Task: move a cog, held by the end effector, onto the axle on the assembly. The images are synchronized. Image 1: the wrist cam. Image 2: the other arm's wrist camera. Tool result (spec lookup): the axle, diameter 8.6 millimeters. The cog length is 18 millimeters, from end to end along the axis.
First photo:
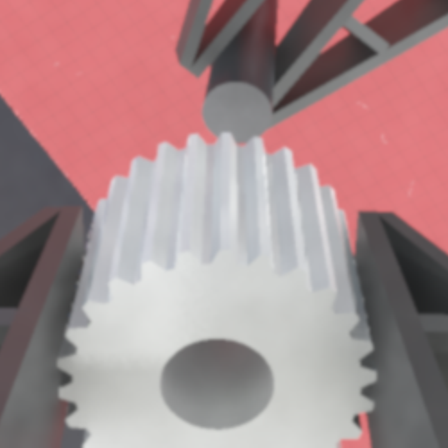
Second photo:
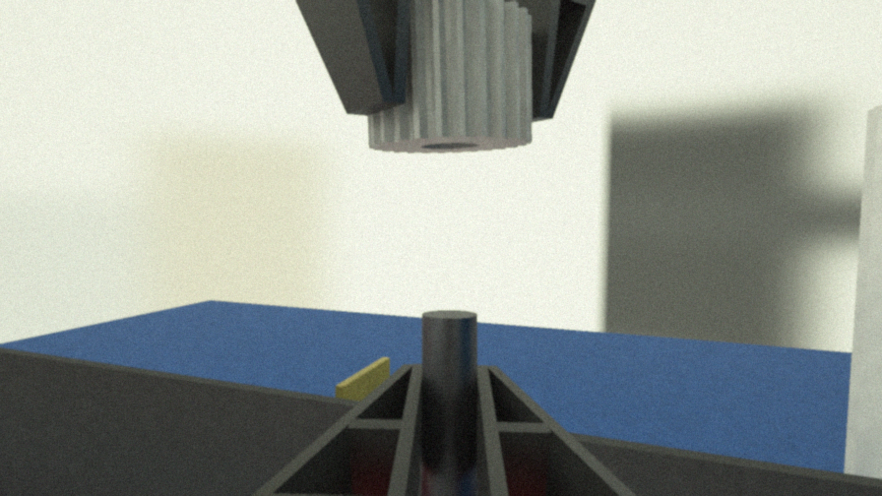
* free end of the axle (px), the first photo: (236, 113)
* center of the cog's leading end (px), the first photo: (219, 247)
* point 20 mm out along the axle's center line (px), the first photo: (224, 211)
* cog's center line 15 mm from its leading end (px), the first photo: (217, 359)
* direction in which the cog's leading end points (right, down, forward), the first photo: [0.00, -0.34, 0.94]
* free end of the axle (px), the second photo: (449, 313)
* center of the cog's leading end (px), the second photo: (450, 146)
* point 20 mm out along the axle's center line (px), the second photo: (449, 184)
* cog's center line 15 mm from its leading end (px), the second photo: (447, 44)
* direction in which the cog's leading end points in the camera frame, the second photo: [0.03, 0.99, 0.10]
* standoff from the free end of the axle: 2.58 cm
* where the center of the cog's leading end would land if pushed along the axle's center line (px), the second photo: (449, 313)
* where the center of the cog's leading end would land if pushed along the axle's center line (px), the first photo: (236, 113)
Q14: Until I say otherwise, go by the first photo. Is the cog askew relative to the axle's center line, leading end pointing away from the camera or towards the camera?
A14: away
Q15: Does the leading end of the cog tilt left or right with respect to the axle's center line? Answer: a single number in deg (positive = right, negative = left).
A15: -4
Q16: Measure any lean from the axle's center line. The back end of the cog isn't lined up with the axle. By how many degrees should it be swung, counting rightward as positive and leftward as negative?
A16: -4°
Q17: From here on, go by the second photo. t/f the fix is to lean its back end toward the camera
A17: false
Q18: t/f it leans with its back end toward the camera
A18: true
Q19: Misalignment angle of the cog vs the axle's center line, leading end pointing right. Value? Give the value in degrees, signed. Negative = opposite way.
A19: 2
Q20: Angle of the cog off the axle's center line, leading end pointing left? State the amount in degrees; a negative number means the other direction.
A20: -2
